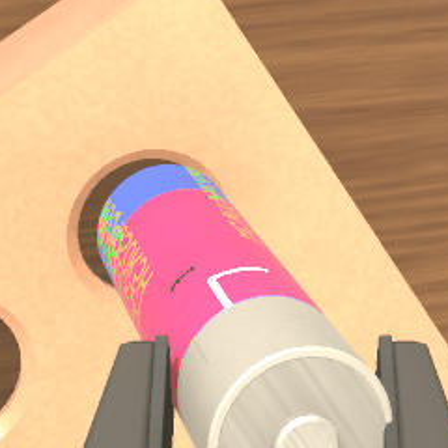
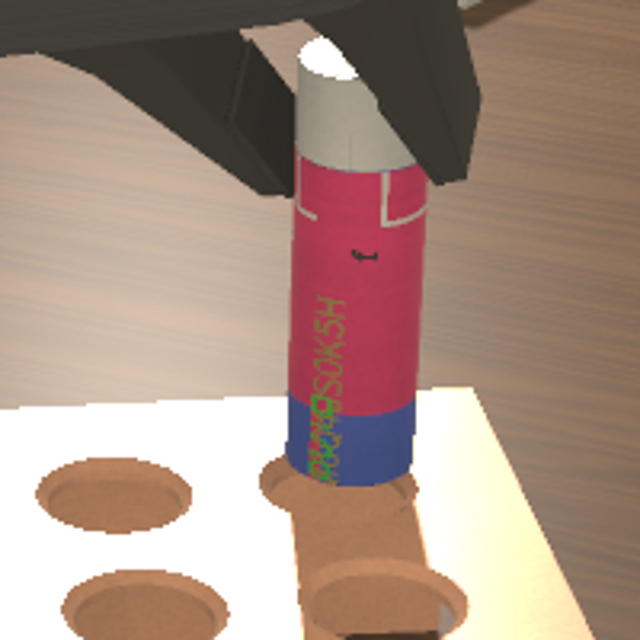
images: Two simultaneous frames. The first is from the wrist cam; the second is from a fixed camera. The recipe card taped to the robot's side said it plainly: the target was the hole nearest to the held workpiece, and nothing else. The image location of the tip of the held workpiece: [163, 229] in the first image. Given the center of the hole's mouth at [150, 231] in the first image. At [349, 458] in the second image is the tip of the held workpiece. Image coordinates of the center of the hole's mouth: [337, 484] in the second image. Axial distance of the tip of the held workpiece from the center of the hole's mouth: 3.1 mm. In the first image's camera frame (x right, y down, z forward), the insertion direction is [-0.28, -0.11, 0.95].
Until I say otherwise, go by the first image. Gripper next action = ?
Shift the held workpiece 0.8 mm to the left and 1.1 mm toward the bottom of the picture. Then guide it straight in.
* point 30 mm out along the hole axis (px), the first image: [217, 337]
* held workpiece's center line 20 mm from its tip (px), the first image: [208, 296]
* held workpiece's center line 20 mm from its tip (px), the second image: [355, 302]
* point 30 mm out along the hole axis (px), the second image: [346, 249]
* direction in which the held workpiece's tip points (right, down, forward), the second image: [0.07, 0.90, 0.42]
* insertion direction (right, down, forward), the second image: [0.07, 0.90, 0.42]
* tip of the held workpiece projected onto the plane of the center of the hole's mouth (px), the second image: [348, 481]
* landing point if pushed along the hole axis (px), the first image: [157, 220]
